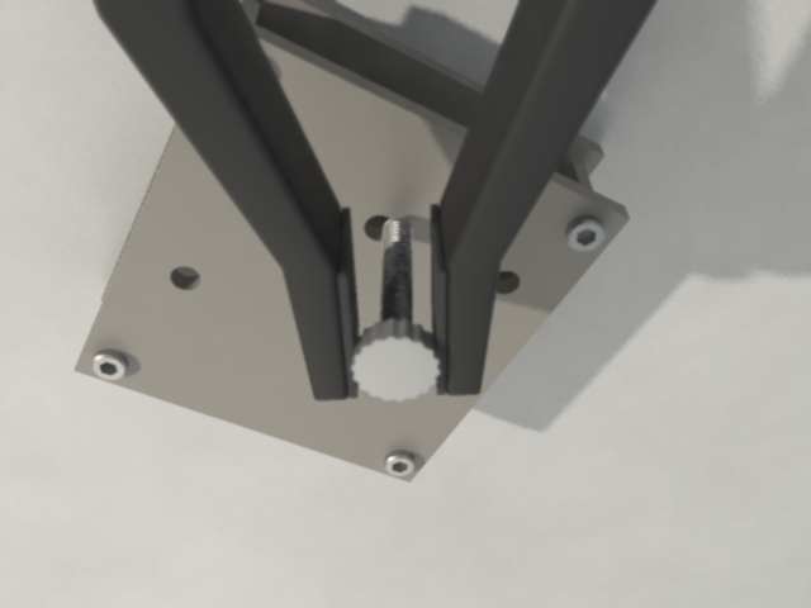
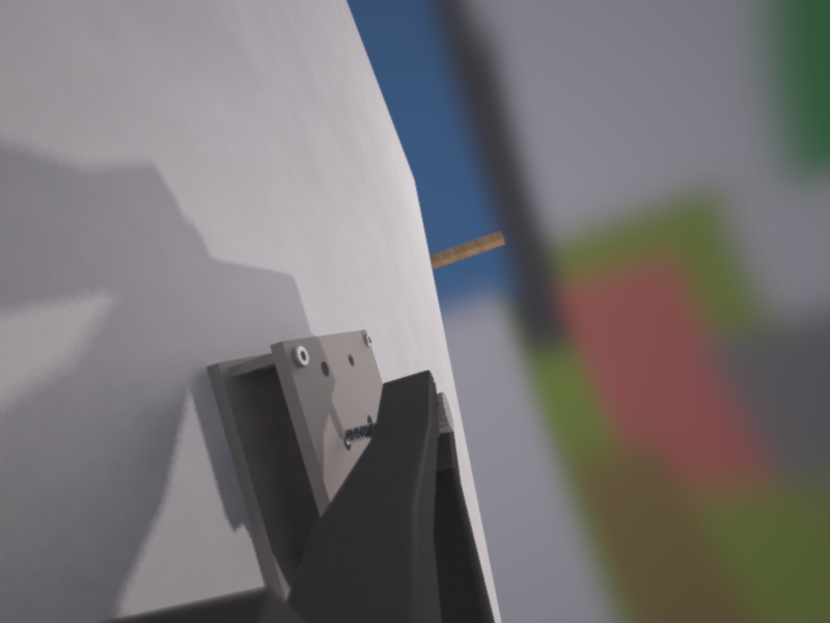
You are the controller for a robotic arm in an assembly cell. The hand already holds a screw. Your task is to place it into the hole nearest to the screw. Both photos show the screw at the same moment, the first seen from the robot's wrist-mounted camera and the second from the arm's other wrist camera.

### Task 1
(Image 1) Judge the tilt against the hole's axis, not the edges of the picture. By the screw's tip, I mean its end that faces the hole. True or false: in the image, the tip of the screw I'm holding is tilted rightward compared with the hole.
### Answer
True

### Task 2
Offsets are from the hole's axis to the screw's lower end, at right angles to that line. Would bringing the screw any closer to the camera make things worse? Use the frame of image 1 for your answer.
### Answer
Yes

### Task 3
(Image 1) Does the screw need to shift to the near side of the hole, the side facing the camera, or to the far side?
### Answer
far

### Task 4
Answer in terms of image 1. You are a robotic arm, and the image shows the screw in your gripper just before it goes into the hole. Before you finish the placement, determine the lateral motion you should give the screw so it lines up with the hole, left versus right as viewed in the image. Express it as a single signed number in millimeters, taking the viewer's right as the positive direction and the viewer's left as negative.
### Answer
-3.0 mm

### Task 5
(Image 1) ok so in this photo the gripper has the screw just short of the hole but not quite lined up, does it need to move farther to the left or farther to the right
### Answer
farther to the left
